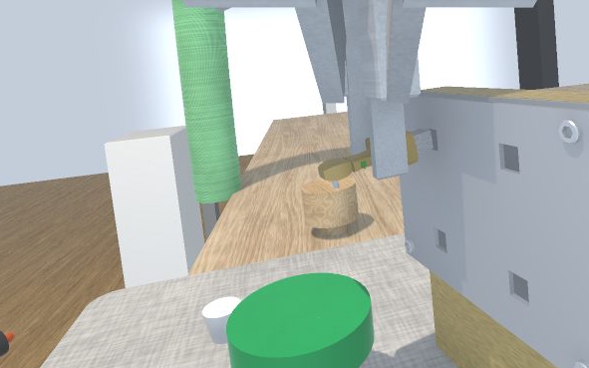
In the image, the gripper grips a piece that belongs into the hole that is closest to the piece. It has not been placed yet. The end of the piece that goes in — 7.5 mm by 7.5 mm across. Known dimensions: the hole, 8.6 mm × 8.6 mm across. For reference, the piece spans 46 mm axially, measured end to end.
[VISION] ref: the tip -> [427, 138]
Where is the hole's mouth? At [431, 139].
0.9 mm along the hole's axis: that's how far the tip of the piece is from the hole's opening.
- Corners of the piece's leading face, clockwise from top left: [420, 128], [430, 130], [433, 148], [424, 145]
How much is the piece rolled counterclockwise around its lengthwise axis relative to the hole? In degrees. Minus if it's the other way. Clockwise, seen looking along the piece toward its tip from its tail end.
0
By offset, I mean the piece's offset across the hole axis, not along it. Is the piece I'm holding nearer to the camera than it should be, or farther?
It's farther than it should be.
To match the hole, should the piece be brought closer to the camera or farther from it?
Closer
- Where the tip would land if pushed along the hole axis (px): [429, 137]
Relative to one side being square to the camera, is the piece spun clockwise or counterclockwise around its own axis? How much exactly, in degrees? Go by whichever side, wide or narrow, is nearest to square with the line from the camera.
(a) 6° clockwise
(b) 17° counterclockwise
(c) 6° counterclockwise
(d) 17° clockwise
d
